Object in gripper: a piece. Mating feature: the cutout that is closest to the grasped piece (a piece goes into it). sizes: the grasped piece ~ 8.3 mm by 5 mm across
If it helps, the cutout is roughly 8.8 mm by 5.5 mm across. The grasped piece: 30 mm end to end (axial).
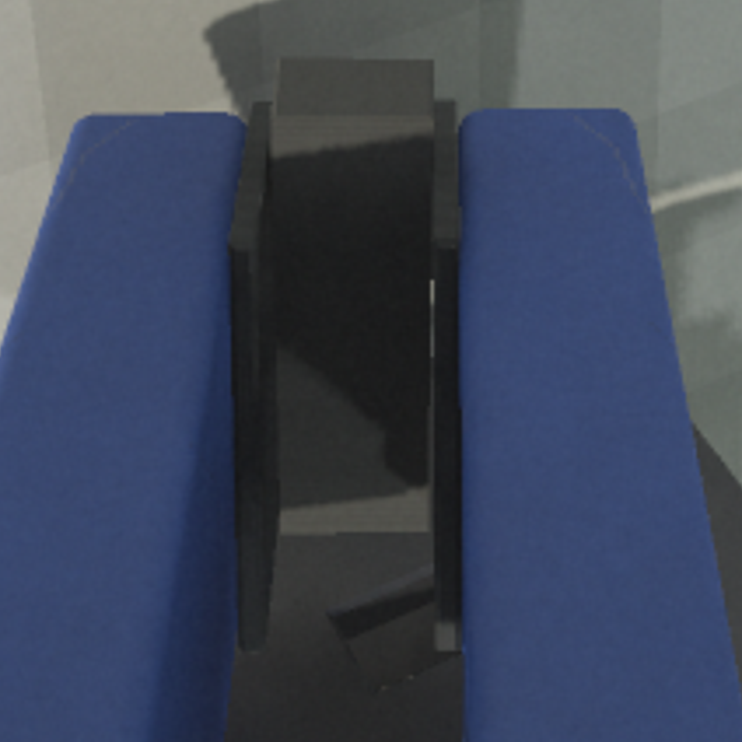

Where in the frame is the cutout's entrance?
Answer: (422, 618)
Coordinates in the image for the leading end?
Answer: (355, 500)
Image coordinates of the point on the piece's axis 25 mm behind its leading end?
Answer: (353, 160)
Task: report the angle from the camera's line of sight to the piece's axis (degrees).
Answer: 42°
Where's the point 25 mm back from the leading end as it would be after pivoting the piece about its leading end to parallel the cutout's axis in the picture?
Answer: (348, 167)
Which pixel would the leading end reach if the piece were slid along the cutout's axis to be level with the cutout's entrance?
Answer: (356, 581)
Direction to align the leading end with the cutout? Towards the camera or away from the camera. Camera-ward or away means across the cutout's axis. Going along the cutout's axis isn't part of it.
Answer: towards
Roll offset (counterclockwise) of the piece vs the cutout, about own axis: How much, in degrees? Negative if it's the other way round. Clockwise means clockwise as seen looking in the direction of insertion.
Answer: -27
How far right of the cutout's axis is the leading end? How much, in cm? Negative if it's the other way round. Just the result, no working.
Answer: -0.4
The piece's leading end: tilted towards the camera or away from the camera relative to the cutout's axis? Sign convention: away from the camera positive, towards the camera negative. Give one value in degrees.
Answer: -1
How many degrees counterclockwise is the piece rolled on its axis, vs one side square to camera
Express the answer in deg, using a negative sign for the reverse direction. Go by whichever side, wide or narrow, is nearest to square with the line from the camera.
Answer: -2
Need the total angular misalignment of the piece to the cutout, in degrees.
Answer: 1°
